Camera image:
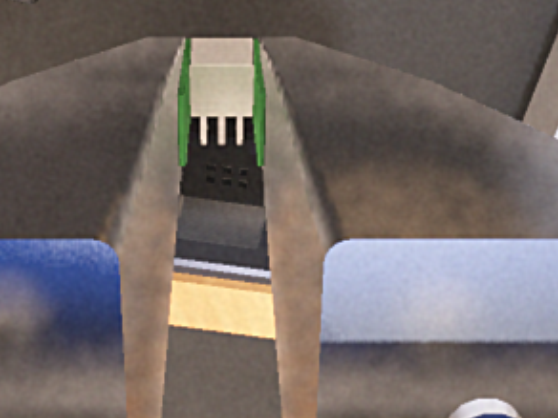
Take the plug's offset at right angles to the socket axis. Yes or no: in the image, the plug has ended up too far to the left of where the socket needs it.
Yes
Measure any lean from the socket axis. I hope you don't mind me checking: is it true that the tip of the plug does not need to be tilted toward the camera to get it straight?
No
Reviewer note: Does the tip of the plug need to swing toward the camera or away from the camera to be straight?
The tip needs to swing 3° toward the camera.
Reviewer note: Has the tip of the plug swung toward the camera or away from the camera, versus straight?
The tip has swung 3° away from the camera.
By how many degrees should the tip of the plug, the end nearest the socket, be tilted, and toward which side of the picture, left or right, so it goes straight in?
8° to the left
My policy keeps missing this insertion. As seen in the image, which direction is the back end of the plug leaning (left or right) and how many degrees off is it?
Left, 8 degrees
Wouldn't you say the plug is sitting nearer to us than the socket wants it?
Yes
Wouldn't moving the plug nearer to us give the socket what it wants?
No
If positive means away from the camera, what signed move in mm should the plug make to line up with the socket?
+2.2 mm
